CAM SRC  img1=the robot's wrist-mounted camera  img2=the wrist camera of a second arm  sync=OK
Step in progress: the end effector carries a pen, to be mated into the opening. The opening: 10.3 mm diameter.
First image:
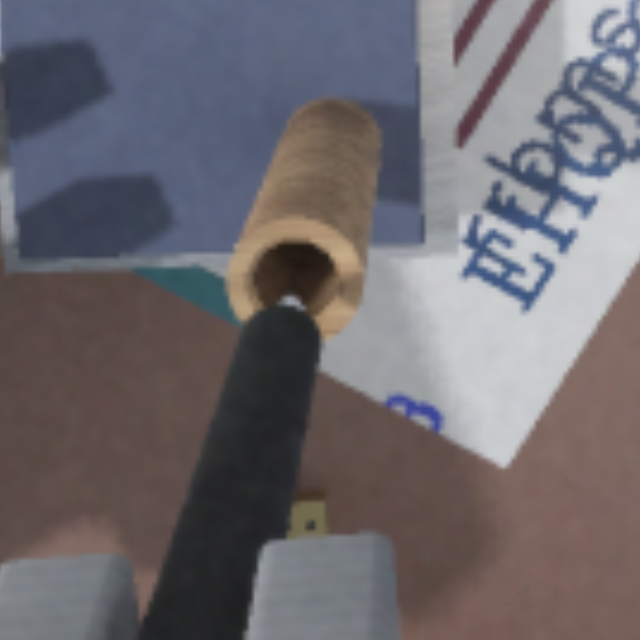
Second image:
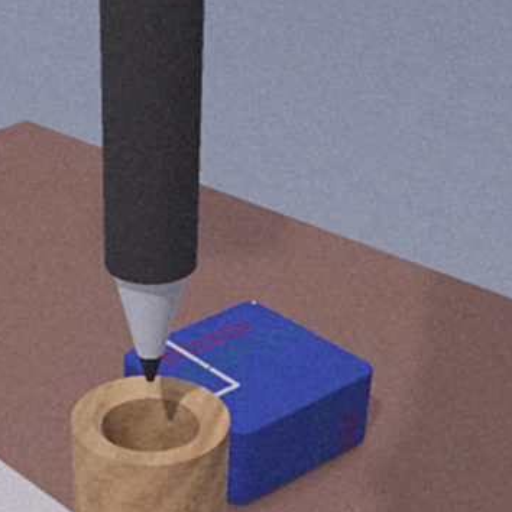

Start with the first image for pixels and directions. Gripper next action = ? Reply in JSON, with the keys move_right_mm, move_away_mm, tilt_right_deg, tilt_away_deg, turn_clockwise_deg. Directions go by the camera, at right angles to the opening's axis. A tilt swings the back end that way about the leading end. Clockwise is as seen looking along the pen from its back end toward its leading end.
{"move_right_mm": -0.1, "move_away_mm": 0.1, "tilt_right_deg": 0, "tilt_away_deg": 0, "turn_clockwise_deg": 0}
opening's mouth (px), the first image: (295, 283)
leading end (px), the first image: (292, 296)
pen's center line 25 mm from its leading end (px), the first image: (268, 390)
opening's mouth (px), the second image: (150, 418)
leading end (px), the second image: (150, 379)
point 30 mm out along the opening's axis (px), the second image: (150, 142)
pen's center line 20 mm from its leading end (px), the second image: (151, 197)
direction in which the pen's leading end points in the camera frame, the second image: [0.01, 0.80, 0.60]
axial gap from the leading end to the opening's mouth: 5 mm
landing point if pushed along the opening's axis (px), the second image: (150, 417)
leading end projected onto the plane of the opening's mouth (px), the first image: (296, 282)
